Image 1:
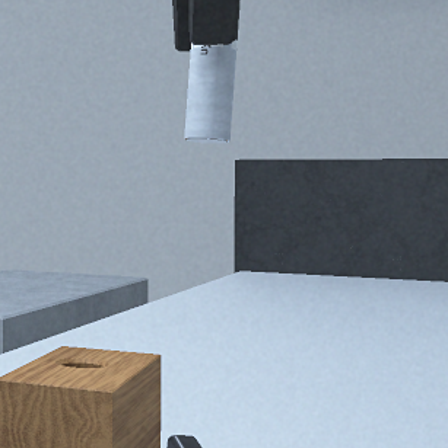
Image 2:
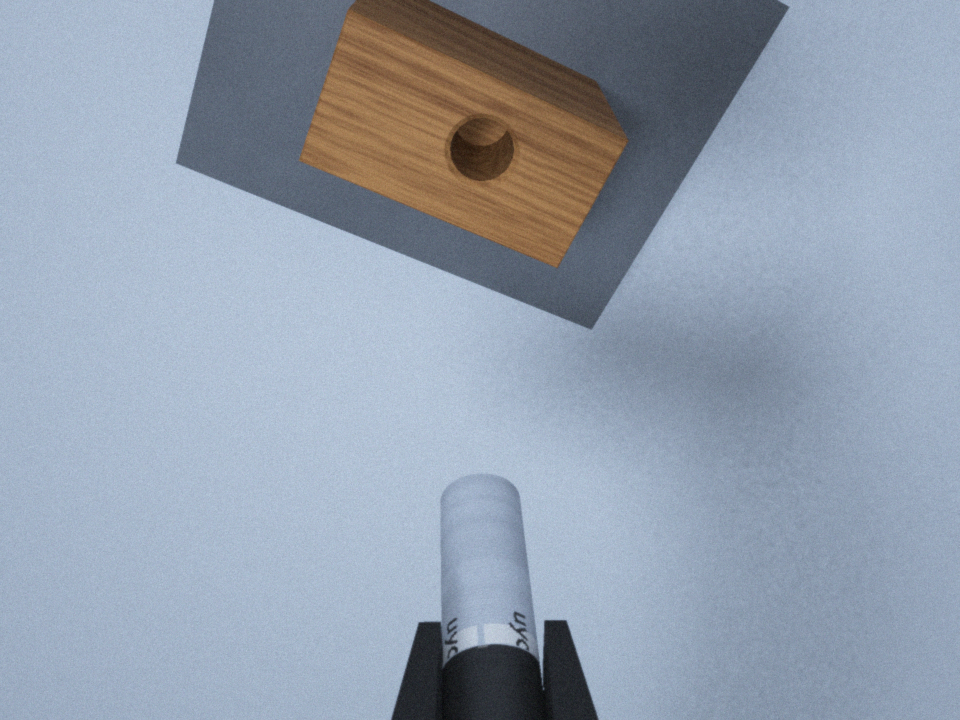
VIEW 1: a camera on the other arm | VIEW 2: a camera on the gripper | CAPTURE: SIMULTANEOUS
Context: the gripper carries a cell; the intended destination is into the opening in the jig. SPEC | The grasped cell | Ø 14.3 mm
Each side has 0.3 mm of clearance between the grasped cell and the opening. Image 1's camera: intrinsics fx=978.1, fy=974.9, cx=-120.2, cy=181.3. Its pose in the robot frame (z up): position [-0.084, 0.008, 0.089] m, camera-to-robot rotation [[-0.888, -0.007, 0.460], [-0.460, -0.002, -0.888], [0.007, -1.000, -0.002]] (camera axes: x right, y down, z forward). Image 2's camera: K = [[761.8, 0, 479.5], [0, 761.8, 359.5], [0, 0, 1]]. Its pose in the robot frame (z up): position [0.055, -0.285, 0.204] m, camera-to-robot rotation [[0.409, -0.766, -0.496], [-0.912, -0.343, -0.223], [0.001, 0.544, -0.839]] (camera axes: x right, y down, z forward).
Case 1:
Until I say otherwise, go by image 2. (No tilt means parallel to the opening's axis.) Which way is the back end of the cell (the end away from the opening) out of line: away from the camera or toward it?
Away from the camera

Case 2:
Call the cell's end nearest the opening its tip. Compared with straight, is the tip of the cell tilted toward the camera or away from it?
The tip is tilted 4.4° toward the camera.

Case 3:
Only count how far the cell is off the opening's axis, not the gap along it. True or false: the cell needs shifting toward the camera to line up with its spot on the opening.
True

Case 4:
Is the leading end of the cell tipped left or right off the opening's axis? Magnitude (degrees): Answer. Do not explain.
left, 2.7°

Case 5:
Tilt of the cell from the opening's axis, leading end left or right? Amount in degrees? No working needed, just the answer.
left, 2.7°

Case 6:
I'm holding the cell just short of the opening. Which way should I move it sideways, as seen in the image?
Right.

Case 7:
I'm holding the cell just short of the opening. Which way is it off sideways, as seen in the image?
Left.
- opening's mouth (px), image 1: (82, 363)
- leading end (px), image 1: (206, 141)
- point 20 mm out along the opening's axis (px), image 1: (82, 302)
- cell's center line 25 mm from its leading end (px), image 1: (212, 65)
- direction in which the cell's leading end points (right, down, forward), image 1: [-0.09, 1.00, -0.04]
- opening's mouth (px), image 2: (482, 151)
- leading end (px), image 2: (480, 499)
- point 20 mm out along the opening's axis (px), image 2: (482, 181)
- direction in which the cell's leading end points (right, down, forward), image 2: [-0.05, -0.61, 0.79]
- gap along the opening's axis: 74 mm
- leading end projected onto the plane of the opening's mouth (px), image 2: (479, 302)
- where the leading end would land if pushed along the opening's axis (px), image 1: (205, 365)

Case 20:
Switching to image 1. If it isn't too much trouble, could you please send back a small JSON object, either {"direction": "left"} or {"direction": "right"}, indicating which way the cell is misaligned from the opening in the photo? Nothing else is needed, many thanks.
{"direction": "right"}

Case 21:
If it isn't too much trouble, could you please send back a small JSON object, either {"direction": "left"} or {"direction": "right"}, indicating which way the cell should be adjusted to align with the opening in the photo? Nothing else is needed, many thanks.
{"direction": "left"}
